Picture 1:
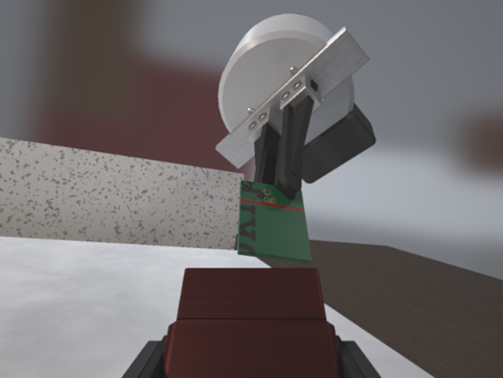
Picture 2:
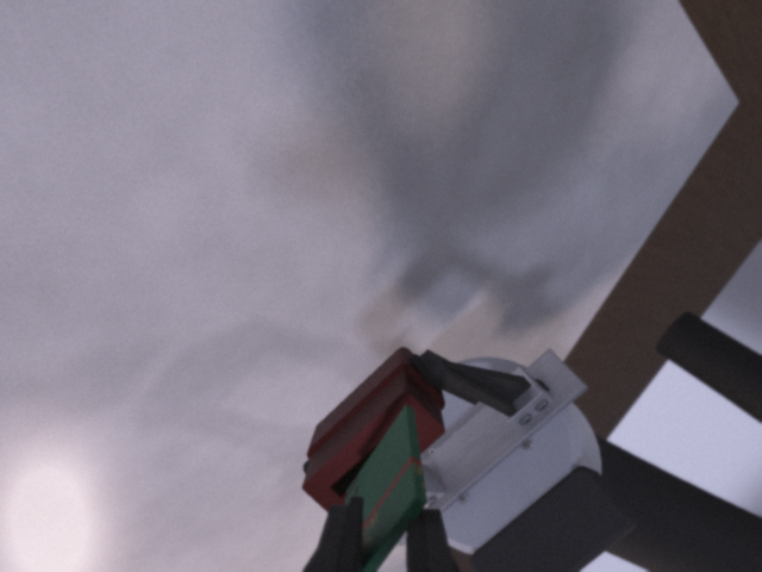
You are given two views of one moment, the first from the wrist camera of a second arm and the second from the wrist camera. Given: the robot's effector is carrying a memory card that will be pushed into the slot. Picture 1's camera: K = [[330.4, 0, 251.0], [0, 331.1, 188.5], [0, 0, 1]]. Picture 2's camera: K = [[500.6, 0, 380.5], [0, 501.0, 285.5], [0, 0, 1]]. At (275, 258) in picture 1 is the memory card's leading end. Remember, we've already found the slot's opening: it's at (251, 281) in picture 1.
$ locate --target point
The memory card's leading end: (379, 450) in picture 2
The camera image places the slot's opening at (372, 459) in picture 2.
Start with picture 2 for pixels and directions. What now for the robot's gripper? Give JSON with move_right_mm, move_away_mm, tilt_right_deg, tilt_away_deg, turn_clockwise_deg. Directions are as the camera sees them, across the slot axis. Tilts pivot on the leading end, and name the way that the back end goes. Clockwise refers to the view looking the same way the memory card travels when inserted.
{"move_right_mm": -1.5, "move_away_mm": 8.6, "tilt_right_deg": -2, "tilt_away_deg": -1, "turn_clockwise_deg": 13}
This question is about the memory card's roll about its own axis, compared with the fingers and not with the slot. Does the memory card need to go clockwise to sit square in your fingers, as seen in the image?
No
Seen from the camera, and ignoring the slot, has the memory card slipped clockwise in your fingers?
Yes
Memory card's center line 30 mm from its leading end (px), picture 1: (271, 190)
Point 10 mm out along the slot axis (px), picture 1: (251, 252)
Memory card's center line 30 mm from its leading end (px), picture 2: (378, 549)
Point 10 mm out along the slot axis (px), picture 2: (370, 483)
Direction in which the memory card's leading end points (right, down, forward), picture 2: [0.00, -0.20, 0.98]
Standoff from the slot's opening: 11.2 mm
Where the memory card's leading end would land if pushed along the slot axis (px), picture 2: (381, 426)
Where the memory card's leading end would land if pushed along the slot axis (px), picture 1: (277, 290)
